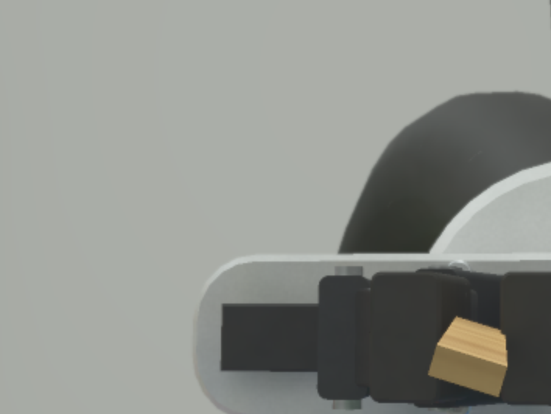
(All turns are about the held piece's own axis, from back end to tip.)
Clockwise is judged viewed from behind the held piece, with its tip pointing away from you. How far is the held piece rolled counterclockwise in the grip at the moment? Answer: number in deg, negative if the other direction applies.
17
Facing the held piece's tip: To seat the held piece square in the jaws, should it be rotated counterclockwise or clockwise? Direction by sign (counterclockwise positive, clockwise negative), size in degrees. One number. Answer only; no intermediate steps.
17
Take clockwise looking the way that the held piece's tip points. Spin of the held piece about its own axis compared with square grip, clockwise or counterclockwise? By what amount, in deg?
counterclockwise, 17°
